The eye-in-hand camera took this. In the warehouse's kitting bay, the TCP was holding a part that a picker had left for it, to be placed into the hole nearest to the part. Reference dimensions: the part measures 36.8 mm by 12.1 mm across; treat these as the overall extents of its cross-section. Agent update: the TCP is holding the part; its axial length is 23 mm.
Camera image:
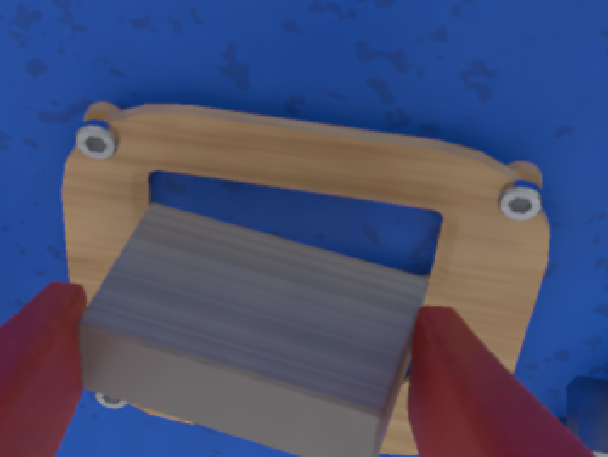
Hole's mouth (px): [290, 231]
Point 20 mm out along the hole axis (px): [267, 349]
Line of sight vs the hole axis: 46 degrees
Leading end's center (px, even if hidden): [284, 270]
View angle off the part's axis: 47 degrees
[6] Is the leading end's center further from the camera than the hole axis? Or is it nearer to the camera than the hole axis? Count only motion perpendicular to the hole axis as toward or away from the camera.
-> Further
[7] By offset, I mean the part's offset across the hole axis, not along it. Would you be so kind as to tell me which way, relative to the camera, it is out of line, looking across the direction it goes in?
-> Away from the camera
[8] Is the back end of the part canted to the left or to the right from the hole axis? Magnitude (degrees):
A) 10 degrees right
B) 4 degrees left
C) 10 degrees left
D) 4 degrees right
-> C
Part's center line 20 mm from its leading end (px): [231, 384]
